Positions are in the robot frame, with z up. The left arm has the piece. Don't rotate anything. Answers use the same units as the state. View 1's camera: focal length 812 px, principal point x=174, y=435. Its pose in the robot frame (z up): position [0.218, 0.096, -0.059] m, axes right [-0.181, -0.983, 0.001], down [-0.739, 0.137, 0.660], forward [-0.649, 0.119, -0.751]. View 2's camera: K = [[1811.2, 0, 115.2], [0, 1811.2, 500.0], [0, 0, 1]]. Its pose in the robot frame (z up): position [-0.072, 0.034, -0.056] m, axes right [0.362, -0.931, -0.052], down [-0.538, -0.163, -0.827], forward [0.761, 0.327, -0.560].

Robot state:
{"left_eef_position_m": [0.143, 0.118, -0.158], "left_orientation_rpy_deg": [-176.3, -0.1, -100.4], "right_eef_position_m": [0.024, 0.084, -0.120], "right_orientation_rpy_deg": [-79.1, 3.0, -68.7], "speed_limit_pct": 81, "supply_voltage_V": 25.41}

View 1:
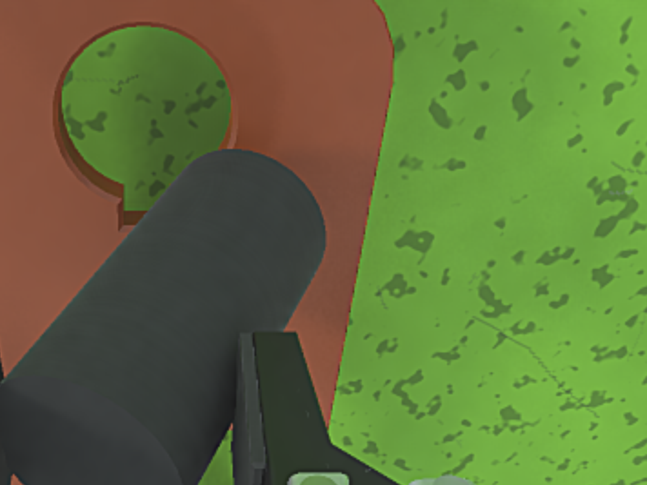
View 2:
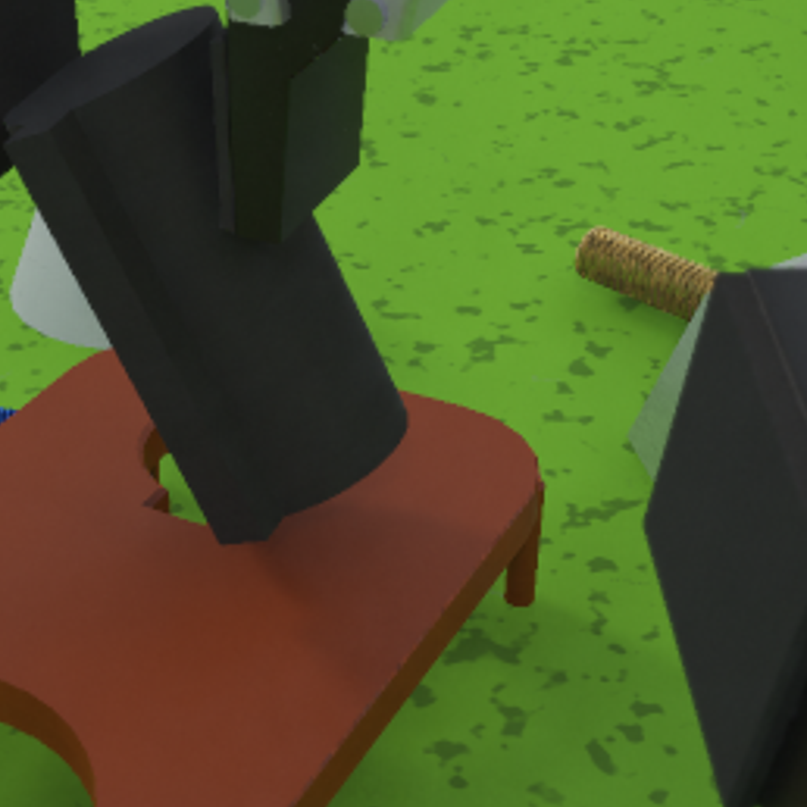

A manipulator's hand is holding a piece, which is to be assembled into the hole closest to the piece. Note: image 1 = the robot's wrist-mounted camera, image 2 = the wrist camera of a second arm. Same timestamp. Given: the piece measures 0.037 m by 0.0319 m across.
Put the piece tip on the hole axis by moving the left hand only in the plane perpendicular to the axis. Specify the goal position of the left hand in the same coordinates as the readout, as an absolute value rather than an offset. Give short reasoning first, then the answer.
Now at [0.143, 0.118, -0.158]
Move by [0.019, 0.016, 0.000]
x: 0.143 + 0.019 = 0.162
y: 0.118 + 0.016 = 0.134
z: -0.158 + 0.000 = -0.158
So: [0.162, 0.134, -0.158]

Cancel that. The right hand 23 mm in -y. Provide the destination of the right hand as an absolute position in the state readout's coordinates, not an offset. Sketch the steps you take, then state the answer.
Now at [0.024, 0.084, -0.120]
Move by [0.000, -0.023, 0.000]
x: 0.024 + 0.000 = 0.024
y: 0.084 - 0.023 = 0.061
z: -0.120 + 0.000 = -0.120
So: [0.024, 0.061, -0.120]
